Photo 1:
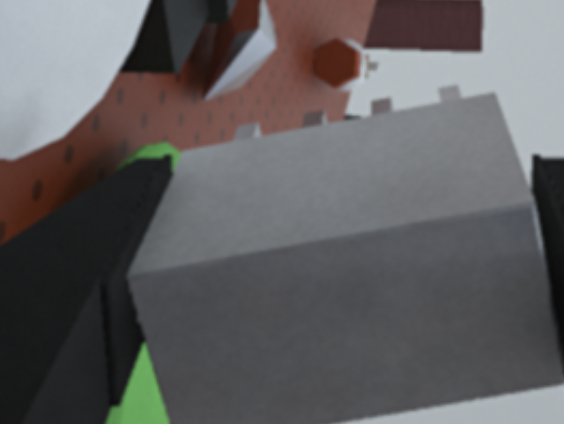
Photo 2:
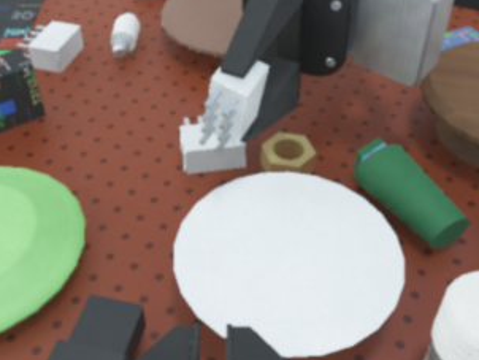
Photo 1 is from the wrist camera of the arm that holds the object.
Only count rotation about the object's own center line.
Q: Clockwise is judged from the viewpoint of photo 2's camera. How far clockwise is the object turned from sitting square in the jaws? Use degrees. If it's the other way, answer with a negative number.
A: 12
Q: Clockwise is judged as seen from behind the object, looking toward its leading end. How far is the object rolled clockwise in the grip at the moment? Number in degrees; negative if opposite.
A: -12
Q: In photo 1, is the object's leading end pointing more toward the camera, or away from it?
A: Away
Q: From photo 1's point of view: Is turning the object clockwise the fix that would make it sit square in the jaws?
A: Yes
